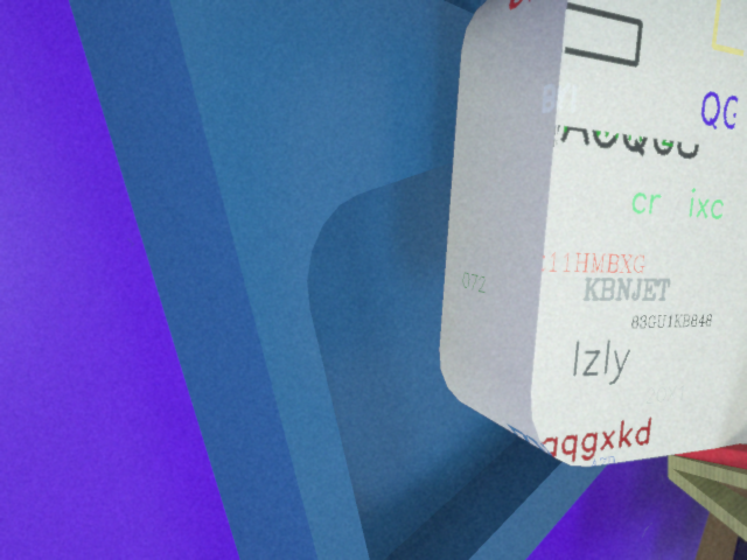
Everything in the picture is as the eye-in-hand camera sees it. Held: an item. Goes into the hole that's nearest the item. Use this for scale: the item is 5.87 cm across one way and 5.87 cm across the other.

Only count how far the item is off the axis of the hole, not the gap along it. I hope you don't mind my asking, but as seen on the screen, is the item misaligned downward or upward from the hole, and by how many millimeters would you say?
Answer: Upward, 23.6 mm

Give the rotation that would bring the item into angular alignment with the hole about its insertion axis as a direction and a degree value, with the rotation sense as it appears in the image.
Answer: anticlockwise 18 deg

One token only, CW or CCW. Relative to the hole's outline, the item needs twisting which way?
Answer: CCW

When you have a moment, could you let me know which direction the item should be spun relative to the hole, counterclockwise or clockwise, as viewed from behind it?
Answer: Counterclockwise

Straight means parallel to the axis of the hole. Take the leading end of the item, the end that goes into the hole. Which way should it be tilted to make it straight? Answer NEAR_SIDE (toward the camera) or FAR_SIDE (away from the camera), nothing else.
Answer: NEAR_SIDE

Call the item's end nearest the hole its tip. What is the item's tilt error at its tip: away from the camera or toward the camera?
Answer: The tip is off by 20° away from the camera.

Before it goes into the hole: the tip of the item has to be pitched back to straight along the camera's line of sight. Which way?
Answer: Toward the lens

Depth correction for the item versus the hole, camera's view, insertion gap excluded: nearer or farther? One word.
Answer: nearer

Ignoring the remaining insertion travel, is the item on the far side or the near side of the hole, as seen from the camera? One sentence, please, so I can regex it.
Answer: It is on the far side.

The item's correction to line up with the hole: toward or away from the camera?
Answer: Toward

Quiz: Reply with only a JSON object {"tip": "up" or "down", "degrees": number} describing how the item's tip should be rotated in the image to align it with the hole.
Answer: {"tip": "down", "degrees": 5}

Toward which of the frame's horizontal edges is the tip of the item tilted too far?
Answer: Toward the top edge

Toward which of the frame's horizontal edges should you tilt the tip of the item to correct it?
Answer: Toward the bottom edge
